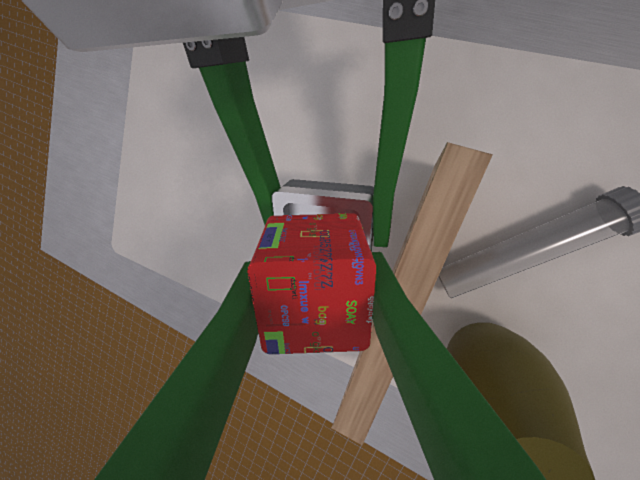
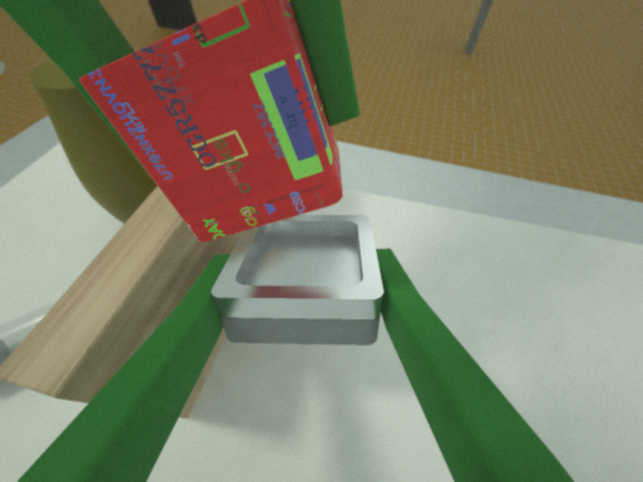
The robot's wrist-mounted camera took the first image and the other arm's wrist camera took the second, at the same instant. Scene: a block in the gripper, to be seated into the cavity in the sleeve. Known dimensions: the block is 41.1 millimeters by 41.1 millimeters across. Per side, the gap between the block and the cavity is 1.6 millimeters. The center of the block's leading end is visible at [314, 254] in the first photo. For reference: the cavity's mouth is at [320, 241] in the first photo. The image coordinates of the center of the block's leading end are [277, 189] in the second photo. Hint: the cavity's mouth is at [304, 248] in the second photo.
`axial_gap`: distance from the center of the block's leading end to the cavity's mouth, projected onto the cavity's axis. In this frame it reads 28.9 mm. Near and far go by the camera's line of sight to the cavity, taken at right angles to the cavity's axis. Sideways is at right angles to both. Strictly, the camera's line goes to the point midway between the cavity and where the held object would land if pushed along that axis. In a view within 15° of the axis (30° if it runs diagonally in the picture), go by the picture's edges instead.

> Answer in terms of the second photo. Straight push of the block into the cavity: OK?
Not yet. Swing the block's rear end 17 degrees to the right, pivoting on its leading end. Shift the block 7 mm to the right and 9 mm away from the viewer. Then slide it straight in.

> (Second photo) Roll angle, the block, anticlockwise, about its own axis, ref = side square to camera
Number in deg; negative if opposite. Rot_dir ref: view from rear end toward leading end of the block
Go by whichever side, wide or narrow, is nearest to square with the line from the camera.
-19

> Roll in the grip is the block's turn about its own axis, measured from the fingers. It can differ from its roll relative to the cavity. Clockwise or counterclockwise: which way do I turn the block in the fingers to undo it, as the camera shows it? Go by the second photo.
counterclockwise

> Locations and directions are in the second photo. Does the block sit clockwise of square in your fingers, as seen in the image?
Yes

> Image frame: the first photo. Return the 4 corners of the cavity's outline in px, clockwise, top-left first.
[282, 202], [360, 210], [356, 277], [288, 266]

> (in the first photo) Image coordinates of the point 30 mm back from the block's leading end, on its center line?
[314, 294]

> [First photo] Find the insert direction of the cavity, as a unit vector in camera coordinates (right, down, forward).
[0.26, -0.50, 0.82]

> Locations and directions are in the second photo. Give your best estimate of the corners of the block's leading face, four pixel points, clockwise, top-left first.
[235, 180], [338, 147], [343, 202], [195, 245]

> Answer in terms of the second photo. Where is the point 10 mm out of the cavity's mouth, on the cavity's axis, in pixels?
[302, 226]

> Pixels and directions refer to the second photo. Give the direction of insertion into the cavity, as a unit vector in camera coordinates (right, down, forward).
[0.02, 0.83, 0.56]

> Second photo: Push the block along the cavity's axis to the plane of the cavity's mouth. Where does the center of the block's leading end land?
[286, 263]

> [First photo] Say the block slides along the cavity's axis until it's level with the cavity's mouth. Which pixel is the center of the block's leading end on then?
[330, 227]
